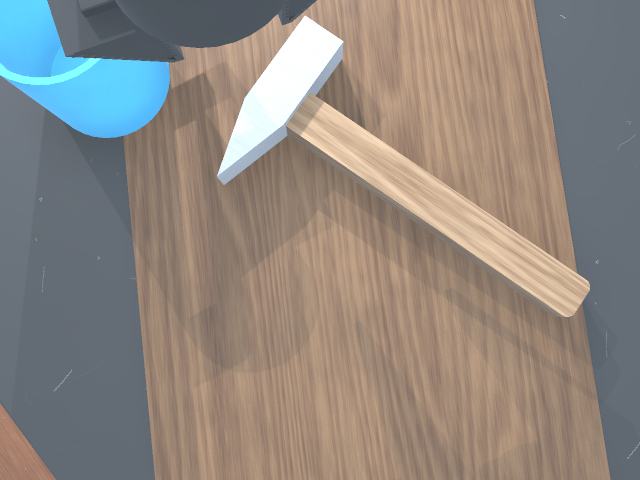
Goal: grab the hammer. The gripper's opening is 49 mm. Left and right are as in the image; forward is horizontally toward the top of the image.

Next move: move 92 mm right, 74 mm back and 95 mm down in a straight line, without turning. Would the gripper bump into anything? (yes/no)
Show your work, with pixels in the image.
Path of the gripper's tip: (229, 29) to (402, 213)
Height above the table: 96 mm to 1 mm
After 122 mm, a finger hits the hammer at (423, 177).
Answer: yes
